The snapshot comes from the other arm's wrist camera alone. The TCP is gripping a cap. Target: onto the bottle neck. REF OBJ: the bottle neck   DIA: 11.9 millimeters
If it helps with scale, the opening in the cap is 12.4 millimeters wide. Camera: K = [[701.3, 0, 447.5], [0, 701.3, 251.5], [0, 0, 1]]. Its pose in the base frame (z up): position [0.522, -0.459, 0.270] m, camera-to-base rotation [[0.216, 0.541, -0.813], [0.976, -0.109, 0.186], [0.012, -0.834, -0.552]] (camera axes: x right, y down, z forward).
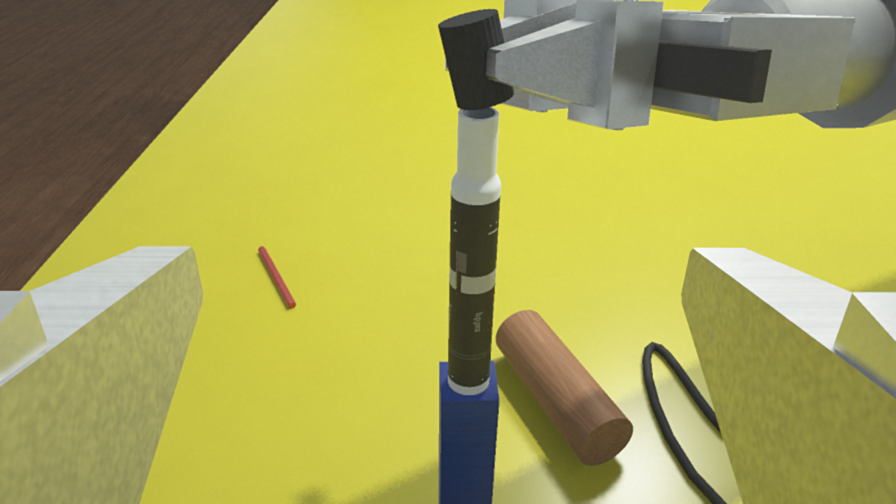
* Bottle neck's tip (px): (478, 112)
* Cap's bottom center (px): (485, 99)
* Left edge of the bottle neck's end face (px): (458, 111)
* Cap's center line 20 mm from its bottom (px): (470, 29)
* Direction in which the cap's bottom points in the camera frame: [0.23, 0.85, 0.47]
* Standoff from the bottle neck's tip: 3.5 mm
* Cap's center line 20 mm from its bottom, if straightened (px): (488, 29)
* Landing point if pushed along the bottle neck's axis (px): (484, 111)
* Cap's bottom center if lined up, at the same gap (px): (479, 100)
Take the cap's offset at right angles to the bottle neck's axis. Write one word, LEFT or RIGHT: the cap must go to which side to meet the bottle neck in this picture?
LEFT
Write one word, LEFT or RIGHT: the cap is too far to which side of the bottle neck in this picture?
RIGHT
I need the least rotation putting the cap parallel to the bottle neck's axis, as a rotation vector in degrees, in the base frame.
[-13, 8, 0]
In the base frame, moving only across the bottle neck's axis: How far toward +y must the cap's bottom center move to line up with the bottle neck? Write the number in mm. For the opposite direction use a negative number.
-2.1
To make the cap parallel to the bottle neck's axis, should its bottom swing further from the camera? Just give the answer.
Yes
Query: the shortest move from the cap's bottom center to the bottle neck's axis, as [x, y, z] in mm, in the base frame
[0.7, -2.1, 0.0]
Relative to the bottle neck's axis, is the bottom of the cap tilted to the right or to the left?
Right
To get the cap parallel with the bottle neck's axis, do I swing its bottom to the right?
No
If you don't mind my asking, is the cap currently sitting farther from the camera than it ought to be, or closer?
farther
